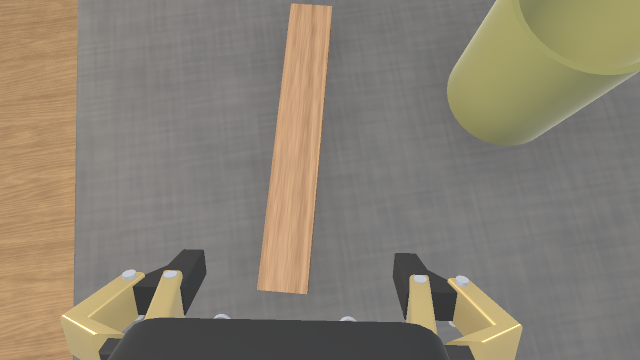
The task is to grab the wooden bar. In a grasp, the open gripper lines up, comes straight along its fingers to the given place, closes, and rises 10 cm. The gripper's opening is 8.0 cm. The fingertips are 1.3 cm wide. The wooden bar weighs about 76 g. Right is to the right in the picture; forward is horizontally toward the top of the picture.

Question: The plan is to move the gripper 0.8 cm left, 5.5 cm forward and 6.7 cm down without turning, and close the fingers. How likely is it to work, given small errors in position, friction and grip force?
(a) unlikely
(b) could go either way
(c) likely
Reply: c

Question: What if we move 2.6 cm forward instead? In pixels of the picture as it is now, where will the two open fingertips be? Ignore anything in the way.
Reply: (209, 203) and (390, 206)

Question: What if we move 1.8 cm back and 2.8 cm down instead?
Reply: (219, 302) and (385, 305)

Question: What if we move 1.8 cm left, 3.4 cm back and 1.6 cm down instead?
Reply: (169, 340) and (349, 344)
